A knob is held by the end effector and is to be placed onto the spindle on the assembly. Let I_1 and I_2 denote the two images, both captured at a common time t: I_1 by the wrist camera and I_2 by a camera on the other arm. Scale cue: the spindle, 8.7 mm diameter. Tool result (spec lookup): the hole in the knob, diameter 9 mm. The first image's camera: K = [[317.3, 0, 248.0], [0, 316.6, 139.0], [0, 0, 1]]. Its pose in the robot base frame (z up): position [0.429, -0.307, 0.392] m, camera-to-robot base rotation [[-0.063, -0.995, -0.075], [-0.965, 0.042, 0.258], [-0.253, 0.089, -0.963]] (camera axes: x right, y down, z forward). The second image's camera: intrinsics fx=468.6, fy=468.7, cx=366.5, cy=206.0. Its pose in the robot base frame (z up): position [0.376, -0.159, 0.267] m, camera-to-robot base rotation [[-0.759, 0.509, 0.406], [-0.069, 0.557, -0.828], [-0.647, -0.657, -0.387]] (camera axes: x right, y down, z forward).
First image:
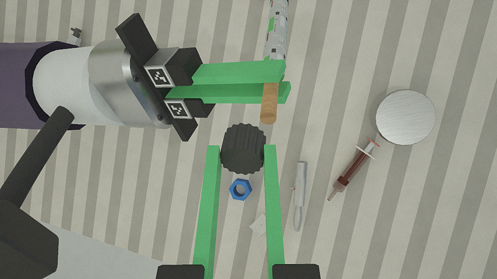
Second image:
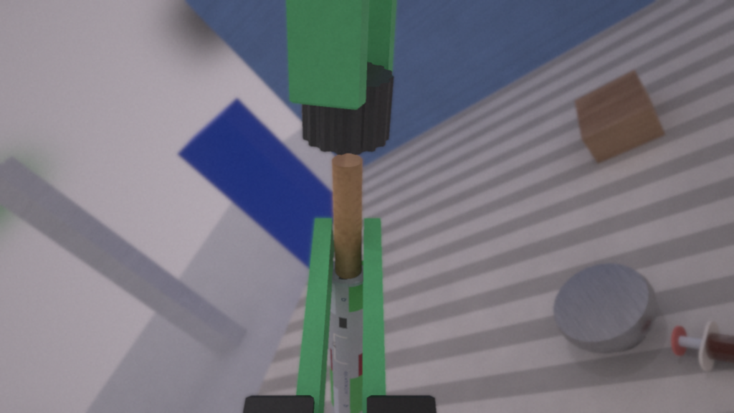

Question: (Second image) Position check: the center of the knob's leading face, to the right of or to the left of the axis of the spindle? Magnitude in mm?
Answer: 0.3 mm left

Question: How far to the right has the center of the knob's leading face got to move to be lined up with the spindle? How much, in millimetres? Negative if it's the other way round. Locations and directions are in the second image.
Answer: +0.3

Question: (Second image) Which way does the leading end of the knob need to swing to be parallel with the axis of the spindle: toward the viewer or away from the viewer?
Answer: toward

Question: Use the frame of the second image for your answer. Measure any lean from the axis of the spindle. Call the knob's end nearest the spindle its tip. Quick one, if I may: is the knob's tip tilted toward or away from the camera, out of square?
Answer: Away

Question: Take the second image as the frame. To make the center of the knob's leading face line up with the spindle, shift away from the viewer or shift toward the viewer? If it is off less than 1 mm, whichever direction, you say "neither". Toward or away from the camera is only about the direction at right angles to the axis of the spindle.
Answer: away

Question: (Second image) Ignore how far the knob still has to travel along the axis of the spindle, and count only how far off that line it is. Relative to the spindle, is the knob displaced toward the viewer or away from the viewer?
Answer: Toward the viewer

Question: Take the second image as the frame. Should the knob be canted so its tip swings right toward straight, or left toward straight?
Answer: Right
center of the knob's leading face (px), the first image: (245, 137)
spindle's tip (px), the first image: (268, 118)
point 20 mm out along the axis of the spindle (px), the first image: (265, 146)
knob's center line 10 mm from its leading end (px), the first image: (242, 152)
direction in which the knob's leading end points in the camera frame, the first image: [0.13, -0.74, 0.66]
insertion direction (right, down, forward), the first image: [0.11, -0.72, 0.69]
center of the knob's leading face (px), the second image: (345, 135)
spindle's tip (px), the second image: (347, 160)
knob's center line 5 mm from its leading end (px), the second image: (346, 116)
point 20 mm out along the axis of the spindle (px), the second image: (346, 89)
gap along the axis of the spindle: 12.1 mm
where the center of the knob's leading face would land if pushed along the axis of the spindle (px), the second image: (346, 178)
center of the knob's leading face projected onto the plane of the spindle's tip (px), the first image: (248, 121)

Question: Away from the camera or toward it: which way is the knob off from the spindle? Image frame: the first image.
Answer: away

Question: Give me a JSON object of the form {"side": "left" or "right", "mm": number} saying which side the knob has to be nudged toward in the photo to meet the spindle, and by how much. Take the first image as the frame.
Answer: {"side": "right", "mm": 10.3}
